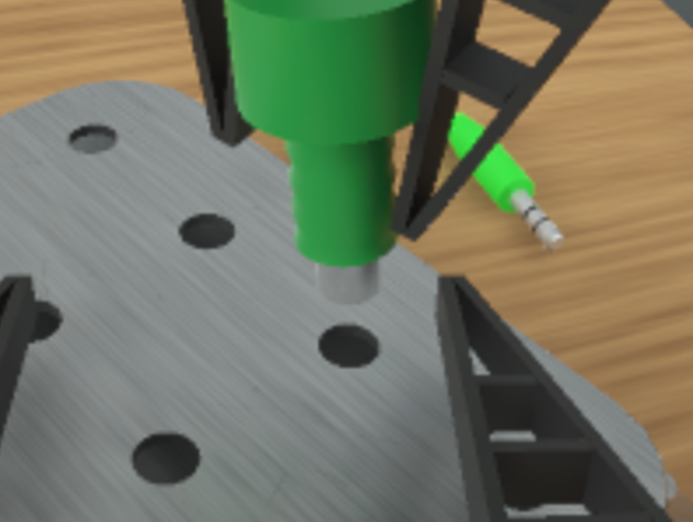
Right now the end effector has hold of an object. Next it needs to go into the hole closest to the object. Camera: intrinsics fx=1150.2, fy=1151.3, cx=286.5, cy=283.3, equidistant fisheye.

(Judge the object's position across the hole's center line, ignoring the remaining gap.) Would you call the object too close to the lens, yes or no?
Yes
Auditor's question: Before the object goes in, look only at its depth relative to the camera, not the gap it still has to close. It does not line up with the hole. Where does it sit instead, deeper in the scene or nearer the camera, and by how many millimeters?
Nearer the camera, 4 mm
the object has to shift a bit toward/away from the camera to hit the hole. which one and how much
away, 4 mm
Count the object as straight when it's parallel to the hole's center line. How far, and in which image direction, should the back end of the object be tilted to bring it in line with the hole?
7° to the right
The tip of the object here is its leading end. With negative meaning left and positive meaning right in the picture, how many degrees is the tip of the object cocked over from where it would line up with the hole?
7°
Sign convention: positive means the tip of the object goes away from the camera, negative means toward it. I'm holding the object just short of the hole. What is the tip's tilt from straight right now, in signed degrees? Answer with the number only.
-2
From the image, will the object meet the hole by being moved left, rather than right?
No
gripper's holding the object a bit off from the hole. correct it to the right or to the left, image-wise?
to the right
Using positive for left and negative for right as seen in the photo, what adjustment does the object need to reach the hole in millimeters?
-1 mm
